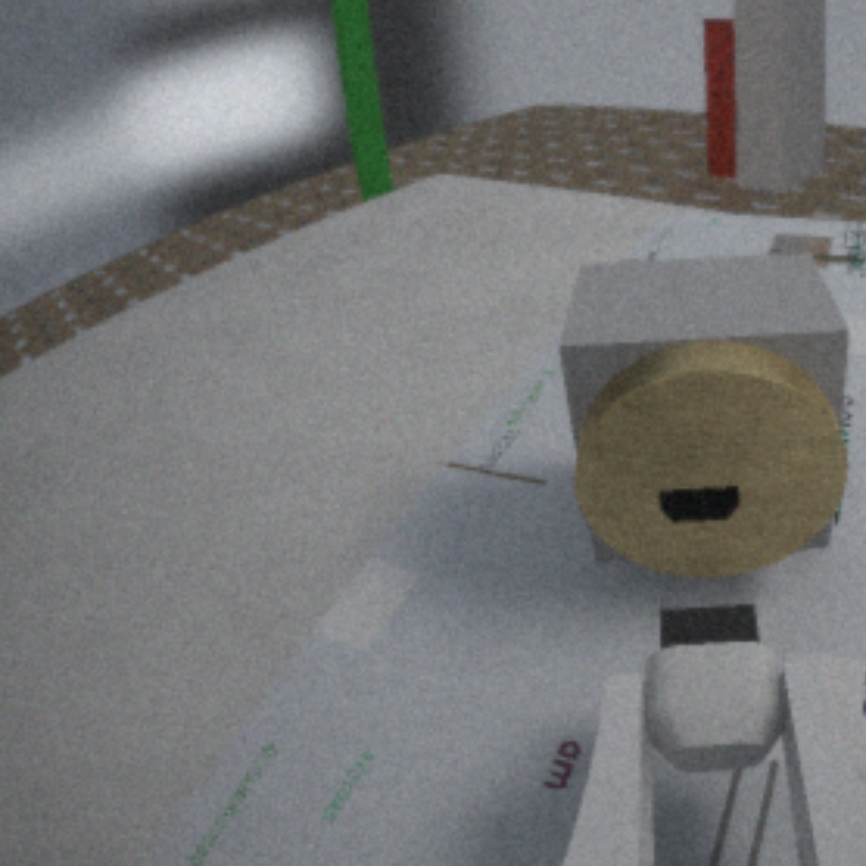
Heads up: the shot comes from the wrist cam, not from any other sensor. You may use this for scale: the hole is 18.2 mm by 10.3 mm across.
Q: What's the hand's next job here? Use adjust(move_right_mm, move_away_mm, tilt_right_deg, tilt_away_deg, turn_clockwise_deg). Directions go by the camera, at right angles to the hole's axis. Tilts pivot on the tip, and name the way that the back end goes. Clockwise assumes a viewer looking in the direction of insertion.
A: adjust(0.0, 0.2, 0, 0, 0)
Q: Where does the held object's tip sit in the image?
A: (708, 622)
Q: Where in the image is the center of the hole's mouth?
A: (699, 505)
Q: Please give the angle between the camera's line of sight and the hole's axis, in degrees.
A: 43 deg
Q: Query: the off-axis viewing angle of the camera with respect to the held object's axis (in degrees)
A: 52 deg
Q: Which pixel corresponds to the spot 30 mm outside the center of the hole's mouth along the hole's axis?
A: (706, 605)
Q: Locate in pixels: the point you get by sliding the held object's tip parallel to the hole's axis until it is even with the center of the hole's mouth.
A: (699, 504)
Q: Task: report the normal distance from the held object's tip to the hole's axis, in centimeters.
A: 0.0 cm
